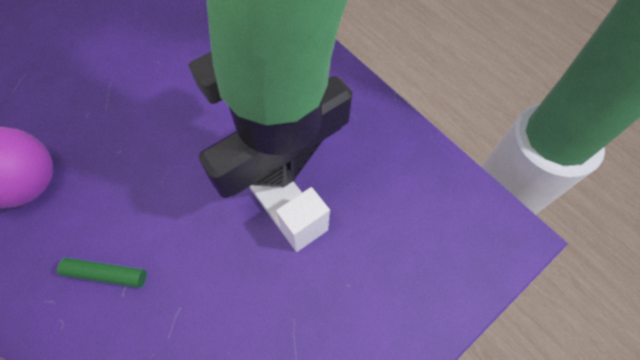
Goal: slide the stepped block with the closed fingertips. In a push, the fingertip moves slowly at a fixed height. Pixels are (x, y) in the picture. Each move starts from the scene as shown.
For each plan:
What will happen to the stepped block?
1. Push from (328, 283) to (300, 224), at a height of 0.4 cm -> It slides along with almost no turn.
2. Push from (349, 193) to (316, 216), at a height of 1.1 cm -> It slides, and turns clockwise by about 30° (seen from above).
